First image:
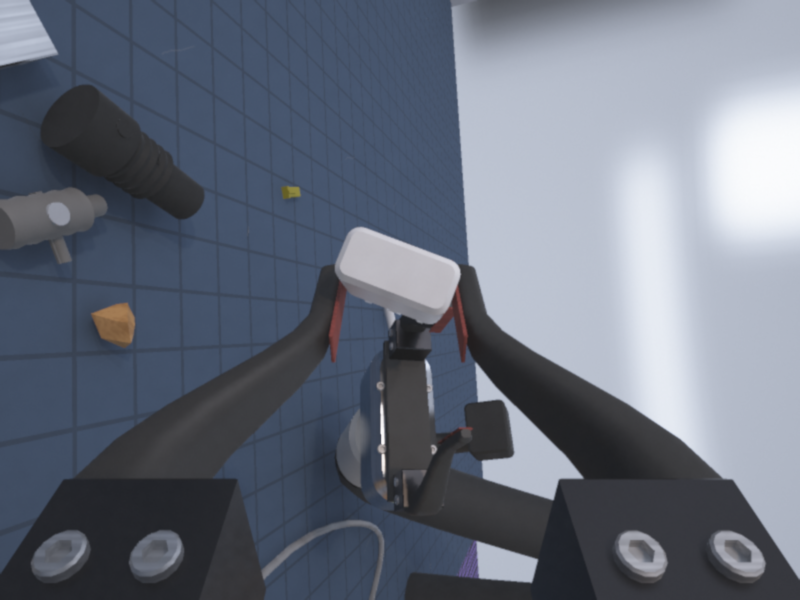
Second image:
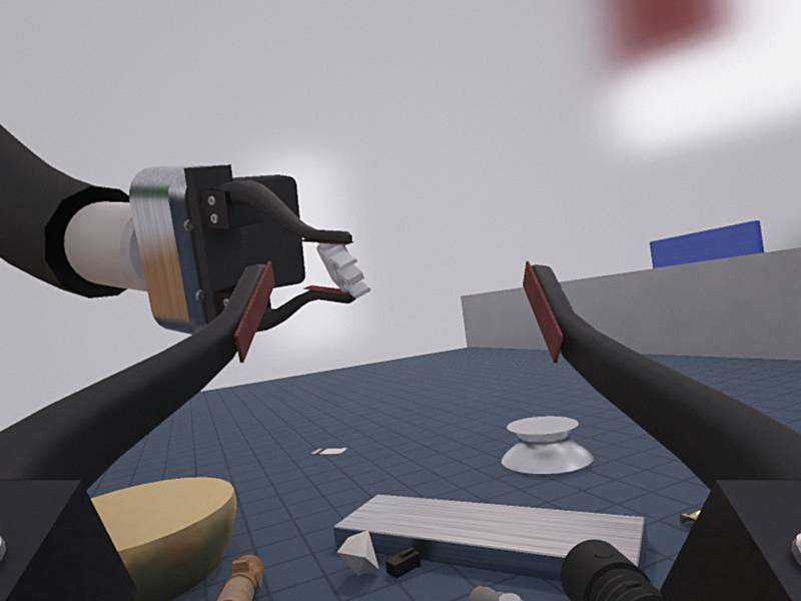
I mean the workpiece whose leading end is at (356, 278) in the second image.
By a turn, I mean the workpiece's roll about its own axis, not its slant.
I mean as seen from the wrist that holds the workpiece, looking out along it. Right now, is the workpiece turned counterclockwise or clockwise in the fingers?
Clockwise
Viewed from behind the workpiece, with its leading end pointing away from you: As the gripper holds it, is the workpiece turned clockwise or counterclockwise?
Clockwise
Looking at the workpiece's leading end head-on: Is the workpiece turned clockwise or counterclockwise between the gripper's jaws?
Counterclockwise
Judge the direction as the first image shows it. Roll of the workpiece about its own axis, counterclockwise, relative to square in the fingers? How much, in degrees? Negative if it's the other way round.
-21
